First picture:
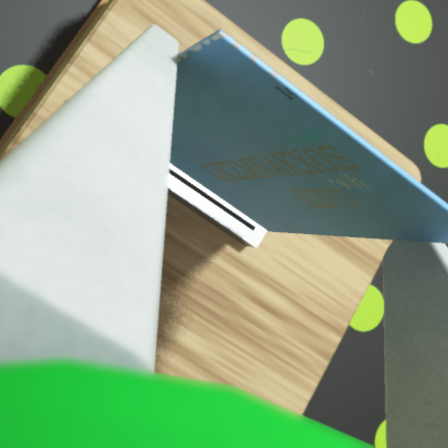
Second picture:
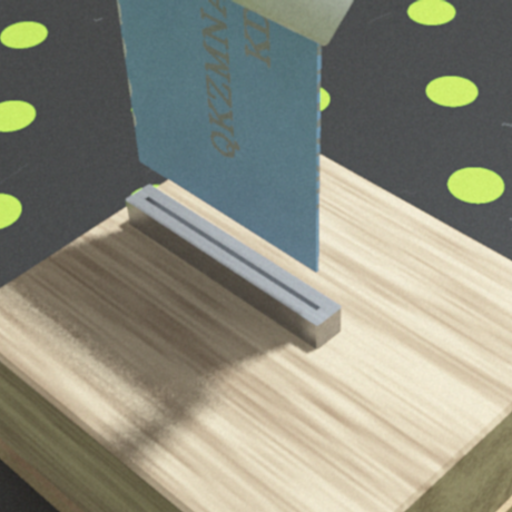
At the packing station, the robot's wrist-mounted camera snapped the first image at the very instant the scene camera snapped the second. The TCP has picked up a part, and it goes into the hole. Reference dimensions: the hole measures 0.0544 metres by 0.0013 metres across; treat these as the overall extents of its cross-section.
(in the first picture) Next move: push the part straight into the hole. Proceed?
Yes. It's lined up and straight, so slide it straight in.
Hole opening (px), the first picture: (171, 172)
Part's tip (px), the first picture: (184, 171)
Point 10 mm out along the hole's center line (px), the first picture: (183, 170)
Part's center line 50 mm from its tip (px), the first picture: (266, 159)
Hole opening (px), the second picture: (228, 250)
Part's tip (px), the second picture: (224, 213)
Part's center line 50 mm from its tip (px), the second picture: (209, 1)
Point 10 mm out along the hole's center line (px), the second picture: (225, 215)
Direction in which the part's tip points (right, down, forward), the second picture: [0.04, 0.65, 0.76]
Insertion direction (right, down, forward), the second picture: [0.04, 0.65, 0.76]
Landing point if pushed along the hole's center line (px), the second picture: (227, 250)
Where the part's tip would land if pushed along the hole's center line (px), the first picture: (171, 173)
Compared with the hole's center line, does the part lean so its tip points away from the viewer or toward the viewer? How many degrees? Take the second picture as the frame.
0 degrees
